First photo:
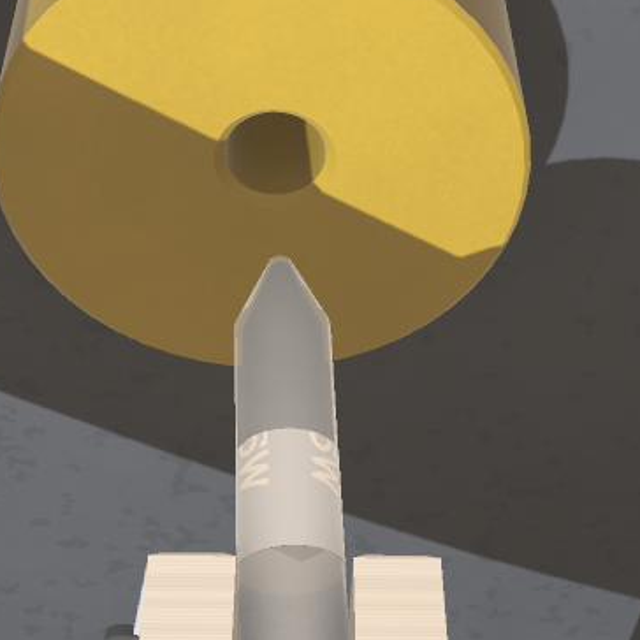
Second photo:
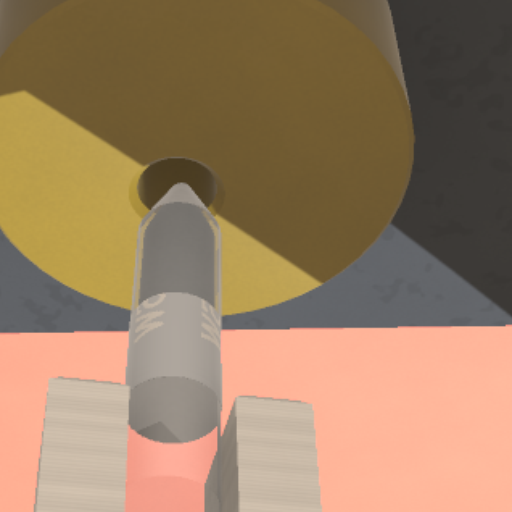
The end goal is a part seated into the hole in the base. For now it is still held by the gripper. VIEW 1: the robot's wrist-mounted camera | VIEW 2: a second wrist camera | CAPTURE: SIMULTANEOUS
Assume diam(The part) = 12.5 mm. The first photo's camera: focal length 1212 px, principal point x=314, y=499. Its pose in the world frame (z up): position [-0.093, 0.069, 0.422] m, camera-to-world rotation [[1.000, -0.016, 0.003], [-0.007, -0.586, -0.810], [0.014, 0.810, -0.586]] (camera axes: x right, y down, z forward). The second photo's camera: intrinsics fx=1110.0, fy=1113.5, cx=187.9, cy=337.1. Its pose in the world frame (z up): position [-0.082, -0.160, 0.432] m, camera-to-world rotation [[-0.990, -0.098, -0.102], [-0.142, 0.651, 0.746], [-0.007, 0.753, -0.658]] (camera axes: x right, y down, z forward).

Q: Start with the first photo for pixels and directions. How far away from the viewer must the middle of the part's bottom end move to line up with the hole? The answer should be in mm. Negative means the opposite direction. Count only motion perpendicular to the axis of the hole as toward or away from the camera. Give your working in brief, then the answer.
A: The first photo: tip at x=280, y=263, hole at x=275, y=161
The second photo: tip at x=181, y=191, hole at x=176, y=194
Let g be the gap along the axis, d the offset away from the first photo's camera, and s the offset to the right in the first photo
s ≈ 0.7 mm
In the first photo it looks 13.3 mm out along the axis: 0.62 g + 0.78 d = 13.3
In the second photo it looks -0.6 mm out along the axis: 0.66 g - 0.74 d - 0.12 s = -0.6
Solving: g = 9.7 mm, d = 9.3 mm
Answer: -9.3
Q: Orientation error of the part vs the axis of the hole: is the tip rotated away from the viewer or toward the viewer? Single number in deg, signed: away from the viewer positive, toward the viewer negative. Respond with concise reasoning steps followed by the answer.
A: If it were straight, the part would be seen about 43° from end-on
It's seen about 48° from end-on
Its rear end leans 48 - 43 = 5° away from the viewer, so its tip points toward the viewer
Answer: -5
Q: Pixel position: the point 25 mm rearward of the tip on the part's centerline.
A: x=285, y=416
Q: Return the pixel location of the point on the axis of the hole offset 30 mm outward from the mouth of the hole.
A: x=274, y=324
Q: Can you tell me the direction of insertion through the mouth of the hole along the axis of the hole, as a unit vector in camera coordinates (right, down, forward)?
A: [-0.01, -0.81, 0.59]
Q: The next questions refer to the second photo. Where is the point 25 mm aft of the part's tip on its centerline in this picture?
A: x=176, y=296
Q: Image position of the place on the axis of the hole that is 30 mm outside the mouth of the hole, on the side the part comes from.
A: x=174, y=327
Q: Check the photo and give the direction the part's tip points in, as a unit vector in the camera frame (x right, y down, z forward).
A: [0.02, -0.69, 0.72]
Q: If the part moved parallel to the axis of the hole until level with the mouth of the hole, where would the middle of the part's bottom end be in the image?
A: x=182, y=151
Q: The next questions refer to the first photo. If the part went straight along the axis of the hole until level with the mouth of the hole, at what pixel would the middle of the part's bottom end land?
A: x=280, y=215
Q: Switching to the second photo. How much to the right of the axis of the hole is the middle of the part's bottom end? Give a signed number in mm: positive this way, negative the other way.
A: 0.7
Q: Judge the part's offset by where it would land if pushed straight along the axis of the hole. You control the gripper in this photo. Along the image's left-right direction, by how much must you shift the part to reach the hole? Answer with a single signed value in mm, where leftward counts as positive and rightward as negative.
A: +0.7 mm
